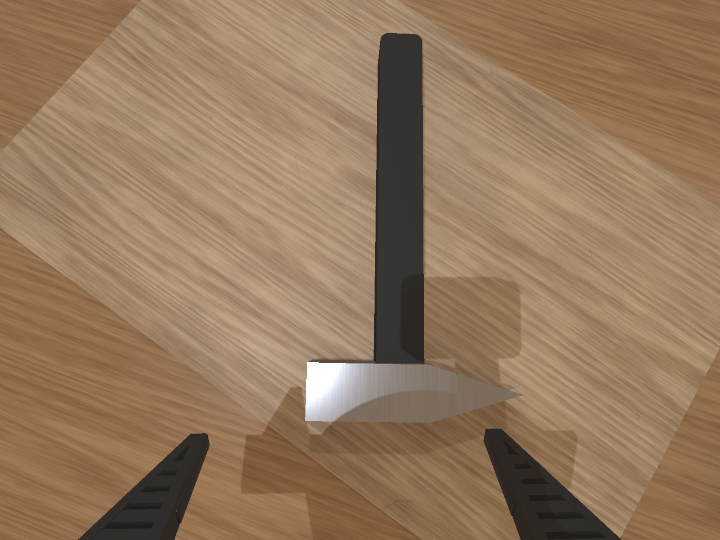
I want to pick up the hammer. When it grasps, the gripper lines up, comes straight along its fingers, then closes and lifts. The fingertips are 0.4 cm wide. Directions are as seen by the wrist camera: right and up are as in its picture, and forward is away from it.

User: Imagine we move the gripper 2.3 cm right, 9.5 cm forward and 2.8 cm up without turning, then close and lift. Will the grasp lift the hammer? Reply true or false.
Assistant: true

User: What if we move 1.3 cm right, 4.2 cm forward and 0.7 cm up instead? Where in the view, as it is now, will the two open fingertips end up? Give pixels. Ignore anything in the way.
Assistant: [286, 372] and [484, 370]

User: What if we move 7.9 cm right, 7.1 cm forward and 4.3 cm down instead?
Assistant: [447, 469] and [612, 466]

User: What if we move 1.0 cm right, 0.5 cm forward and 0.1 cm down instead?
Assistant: [251, 433] and [513, 429]

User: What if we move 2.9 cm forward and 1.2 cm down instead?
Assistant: [240, 439] and [458, 435]

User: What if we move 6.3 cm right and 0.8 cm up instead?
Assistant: [445, 407] and [716, 403]

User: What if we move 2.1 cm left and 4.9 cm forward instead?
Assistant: [201, 386] and [392, 384]

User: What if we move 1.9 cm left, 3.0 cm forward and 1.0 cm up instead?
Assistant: [185, 373] and [401, 370]

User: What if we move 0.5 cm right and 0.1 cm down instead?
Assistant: [229, 444] and [504, 440]
